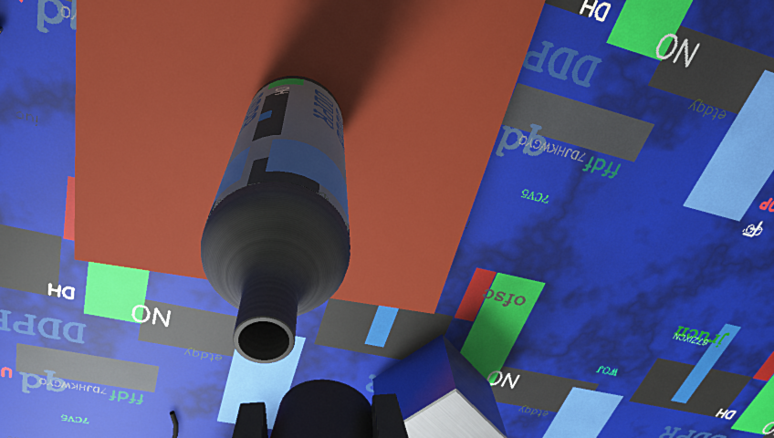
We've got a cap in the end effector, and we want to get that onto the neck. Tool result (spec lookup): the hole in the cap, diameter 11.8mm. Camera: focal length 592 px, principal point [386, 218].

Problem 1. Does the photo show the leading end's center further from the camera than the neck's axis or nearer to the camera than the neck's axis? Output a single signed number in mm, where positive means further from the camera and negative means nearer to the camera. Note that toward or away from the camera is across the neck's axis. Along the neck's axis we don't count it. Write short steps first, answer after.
Leading end at [326, 414], neck at [263, 341]
Gap along the axis ≈ 11.2 mm
Pushed straight on, it lands at [326, 370]
Its miss has a component of 26.5 px further from the camera
Scale that way ≈ 4.08 px/mm
Offset = 26.5 / 4.08 = 6.5 mm
Final answer: 6.5

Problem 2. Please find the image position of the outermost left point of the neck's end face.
[232, 339]

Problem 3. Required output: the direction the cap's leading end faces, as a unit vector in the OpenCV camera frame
[0.06, -0.45, 0.89]
